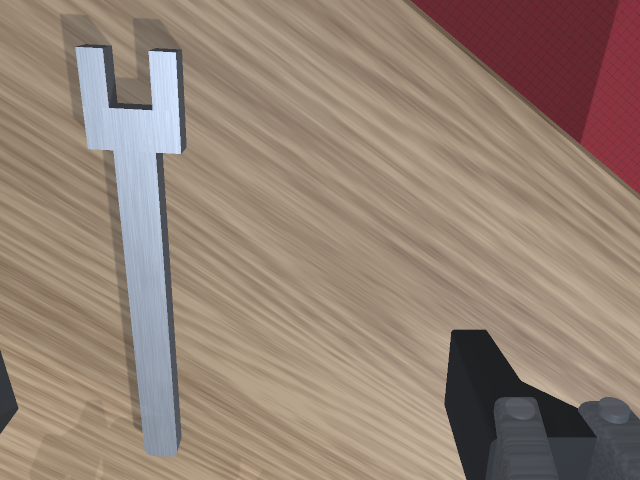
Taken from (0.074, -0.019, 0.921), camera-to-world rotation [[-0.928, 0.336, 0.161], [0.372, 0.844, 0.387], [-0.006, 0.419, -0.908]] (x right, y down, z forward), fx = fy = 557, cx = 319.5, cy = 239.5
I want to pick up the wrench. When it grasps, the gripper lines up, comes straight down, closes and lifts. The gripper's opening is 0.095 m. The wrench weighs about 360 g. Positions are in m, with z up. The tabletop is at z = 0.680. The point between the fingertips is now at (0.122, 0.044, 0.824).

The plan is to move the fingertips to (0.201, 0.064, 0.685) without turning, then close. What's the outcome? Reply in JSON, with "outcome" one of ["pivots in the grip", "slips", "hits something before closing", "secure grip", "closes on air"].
{"outcome": "secure grip"}

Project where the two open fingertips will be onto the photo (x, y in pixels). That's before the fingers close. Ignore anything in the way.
(43, 268) and (240, 266)

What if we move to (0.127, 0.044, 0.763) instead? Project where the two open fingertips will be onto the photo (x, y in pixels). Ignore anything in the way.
(92, 256) and (392, 252)

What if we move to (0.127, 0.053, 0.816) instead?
(28, 384) and (429, 380)

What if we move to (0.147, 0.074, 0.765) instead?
(87, 351) and (365, 348)

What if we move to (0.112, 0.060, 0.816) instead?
(98, 389) and (498, 385)
